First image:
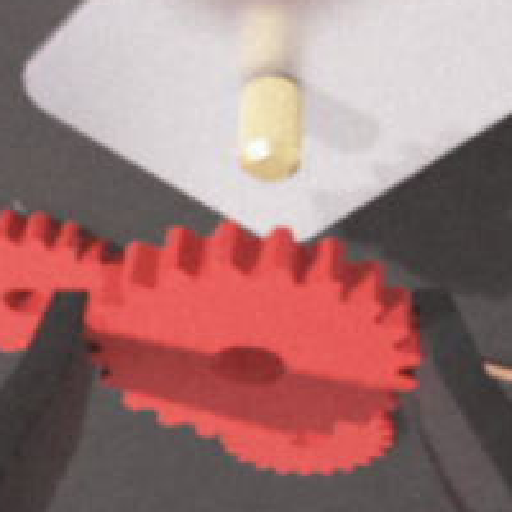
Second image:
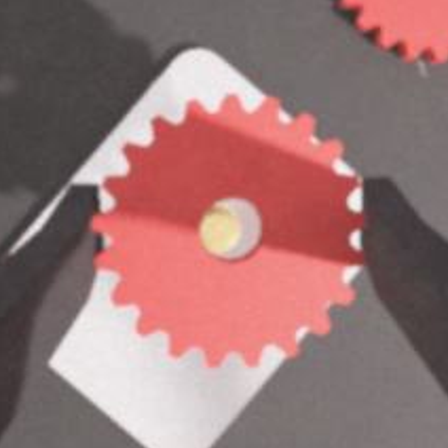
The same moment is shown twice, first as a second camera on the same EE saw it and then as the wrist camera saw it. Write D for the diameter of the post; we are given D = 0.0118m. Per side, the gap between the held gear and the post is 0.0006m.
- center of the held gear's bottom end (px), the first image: (252, 326)
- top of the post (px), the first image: (269, 169)
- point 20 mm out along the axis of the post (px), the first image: (266, 256)
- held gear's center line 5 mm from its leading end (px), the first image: (250, 351)
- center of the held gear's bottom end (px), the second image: (229, 227)
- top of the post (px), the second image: (217, 230)
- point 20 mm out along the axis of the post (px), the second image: (219, 237)
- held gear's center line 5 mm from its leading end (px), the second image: (231, 230)
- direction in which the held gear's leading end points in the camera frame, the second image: [-0.07, 0.00, 1.00]
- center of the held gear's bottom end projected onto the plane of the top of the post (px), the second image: (225, 217)
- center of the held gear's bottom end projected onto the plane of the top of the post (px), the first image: (258, 180)

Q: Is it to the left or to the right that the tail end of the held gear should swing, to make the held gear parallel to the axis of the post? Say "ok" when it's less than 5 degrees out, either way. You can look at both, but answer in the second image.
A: ok

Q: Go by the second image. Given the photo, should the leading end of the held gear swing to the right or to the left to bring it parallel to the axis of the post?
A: right

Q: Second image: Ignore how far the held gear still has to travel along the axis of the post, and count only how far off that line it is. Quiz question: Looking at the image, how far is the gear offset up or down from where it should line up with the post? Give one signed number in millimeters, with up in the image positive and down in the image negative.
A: +3.2 mm

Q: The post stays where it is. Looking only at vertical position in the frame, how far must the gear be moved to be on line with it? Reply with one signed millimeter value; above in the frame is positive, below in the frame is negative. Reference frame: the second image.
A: -3.2 mm

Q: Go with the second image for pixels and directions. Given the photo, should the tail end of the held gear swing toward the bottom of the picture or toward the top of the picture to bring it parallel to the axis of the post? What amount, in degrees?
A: up, 1 degree
